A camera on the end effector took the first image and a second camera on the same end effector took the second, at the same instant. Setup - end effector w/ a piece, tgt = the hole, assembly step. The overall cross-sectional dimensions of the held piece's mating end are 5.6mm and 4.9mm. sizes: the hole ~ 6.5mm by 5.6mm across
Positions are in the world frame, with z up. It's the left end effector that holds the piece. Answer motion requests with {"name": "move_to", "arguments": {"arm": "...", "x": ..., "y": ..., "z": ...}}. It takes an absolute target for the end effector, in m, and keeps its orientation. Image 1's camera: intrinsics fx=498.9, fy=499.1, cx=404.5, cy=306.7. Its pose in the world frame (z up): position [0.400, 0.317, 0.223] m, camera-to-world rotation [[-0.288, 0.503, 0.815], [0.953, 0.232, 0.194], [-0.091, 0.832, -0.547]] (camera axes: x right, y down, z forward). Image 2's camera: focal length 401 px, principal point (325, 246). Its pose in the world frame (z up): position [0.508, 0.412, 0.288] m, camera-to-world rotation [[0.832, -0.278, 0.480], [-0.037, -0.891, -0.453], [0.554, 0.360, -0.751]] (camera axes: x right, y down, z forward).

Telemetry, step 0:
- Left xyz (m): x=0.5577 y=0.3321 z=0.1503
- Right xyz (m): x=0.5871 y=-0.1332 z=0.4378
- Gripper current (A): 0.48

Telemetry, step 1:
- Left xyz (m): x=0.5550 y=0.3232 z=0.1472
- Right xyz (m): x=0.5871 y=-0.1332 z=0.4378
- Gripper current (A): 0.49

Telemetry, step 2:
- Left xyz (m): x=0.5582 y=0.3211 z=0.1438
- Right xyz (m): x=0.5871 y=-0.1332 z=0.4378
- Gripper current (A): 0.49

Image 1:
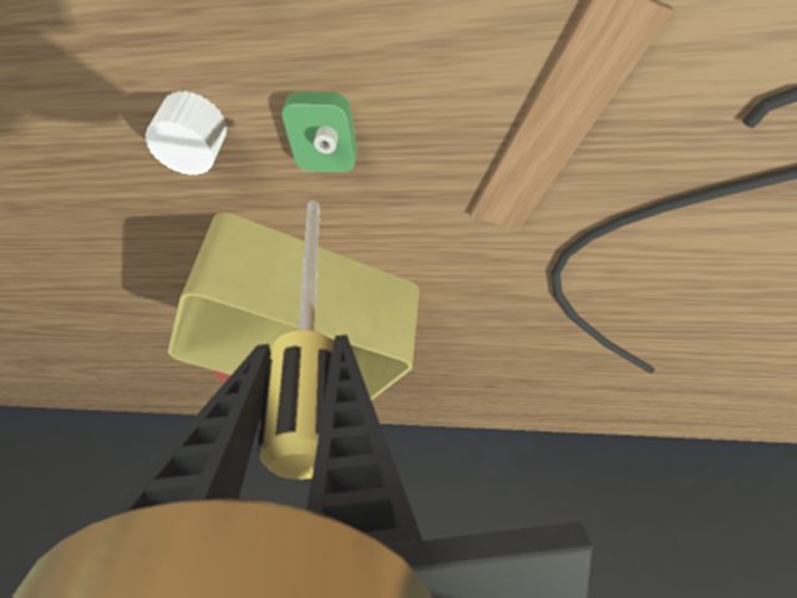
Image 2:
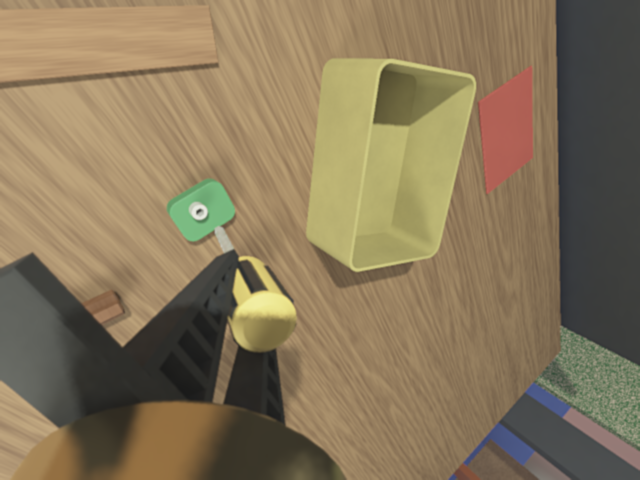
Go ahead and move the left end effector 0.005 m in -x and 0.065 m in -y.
{"name": "move_to", "arguments": {"arm": "left", "x": 0.5532, "y": 0.2561, "z": 0.1438}}

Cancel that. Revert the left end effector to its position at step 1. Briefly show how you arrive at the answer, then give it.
Now at x=0.5582 y=0.3211 z=0.1438
Move by x=-0.0032 y=0.0021 z=0.0034
x: 0.5582 - 0.0032 = 0.5550
y: 0.3211 + 0.0021 = 0.3232
z: 0.1438 + 0.0034 = 0.1472
=> {"name": "move_to", "arguments": {"arm": "left", "x": 0.5550, "y": 0.3232, "z": 0.1472}}

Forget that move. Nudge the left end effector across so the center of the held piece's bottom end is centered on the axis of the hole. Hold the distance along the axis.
{"name": "move_to", "arguments": {"arm": "left", "x": 0.5601, "y": 0.3187, "z": 0.1438}}
